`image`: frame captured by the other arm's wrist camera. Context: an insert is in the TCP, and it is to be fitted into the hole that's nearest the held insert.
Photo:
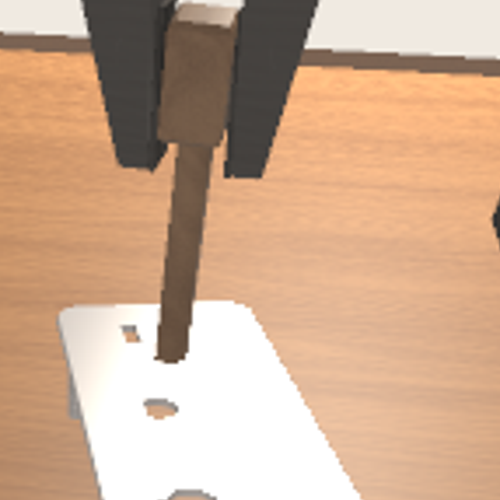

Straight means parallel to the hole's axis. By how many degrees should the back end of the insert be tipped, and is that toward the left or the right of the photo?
2°, toward the left.

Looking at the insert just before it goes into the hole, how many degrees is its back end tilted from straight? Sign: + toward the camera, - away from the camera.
+8°

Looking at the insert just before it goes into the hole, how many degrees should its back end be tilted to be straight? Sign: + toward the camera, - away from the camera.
-8°

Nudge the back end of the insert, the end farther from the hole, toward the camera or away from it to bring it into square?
Away from it

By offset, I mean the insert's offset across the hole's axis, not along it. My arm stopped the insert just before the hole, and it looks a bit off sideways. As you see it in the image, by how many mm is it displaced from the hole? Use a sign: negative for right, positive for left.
-1 mm

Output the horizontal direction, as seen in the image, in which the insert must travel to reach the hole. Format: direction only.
left

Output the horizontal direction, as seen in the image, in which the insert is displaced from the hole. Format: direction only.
right
